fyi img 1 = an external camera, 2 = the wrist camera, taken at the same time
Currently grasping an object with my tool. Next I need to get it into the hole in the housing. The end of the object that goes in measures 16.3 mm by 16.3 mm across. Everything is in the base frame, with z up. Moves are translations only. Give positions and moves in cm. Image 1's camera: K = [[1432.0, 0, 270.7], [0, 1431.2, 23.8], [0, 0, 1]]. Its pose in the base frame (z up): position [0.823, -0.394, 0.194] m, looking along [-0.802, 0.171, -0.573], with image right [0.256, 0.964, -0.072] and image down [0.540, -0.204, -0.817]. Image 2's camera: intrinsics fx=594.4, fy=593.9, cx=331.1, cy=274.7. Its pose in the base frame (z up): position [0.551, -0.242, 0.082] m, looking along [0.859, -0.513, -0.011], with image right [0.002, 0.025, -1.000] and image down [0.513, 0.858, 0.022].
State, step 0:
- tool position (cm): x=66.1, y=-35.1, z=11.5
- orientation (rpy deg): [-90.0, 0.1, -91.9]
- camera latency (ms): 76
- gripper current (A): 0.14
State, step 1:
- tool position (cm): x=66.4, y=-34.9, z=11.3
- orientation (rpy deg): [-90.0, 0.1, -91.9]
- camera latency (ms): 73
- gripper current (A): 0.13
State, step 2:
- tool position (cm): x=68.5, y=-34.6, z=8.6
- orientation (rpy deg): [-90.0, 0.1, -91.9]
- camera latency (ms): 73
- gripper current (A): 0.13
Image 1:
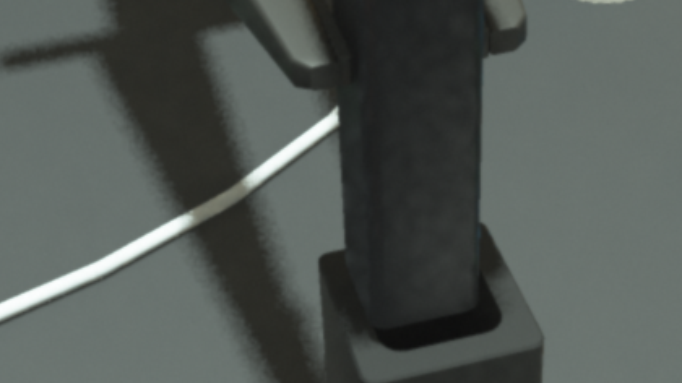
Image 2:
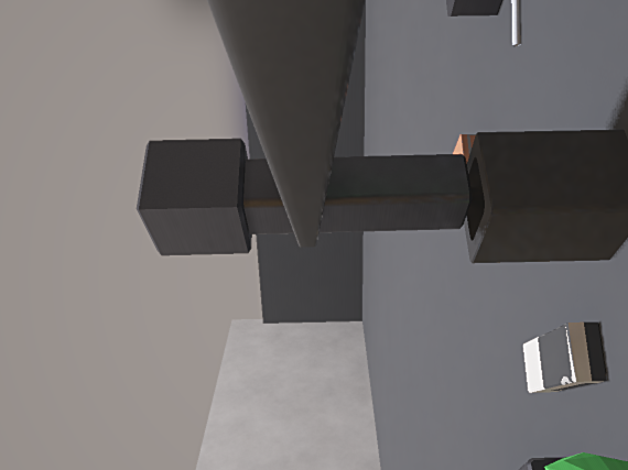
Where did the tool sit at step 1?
x=66.4, y=-34.9, z=11.3

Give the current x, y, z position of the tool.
x=68.5, y=-34.6, z=8.6

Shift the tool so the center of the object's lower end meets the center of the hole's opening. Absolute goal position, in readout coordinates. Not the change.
x=68.6, y=-34.4, z=8.3
